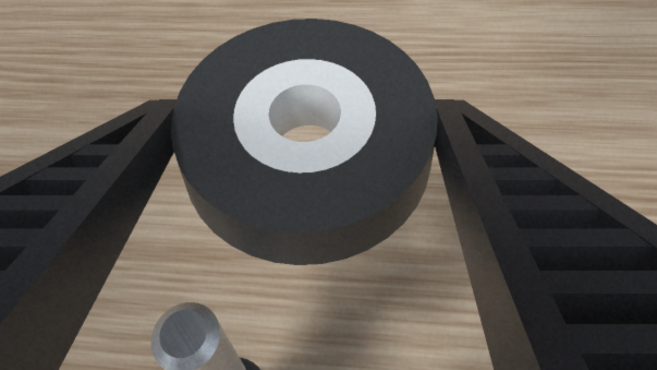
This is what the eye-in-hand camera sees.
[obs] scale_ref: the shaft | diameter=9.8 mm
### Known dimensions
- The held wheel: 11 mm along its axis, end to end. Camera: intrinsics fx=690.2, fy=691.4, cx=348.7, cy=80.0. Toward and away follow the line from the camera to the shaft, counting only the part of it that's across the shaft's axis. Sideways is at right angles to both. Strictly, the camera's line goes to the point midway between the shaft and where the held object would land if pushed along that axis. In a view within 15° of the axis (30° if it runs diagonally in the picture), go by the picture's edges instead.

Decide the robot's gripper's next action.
Tilt the held wheel's tail end 3° left and 3° towards the camera, pivoting on its leading end. Shift the held wheel 26 mm left and 19 mm towards the camera. Then push it straight on.
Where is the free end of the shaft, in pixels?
x=183, y=333
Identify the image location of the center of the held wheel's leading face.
x=308, y=152
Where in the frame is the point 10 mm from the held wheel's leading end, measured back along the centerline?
x=305, y=114
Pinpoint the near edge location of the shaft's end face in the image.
x=189, y=356
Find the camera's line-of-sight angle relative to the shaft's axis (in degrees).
21
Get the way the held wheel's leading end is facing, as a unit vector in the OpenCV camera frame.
[0.00, 0.64, 0.77]
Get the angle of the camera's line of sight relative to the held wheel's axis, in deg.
34
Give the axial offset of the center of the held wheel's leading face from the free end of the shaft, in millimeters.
3
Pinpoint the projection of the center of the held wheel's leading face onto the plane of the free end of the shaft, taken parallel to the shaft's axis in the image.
x=309, y=160
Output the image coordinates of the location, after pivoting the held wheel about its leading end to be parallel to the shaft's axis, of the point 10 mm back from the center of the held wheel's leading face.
x=303, y=118
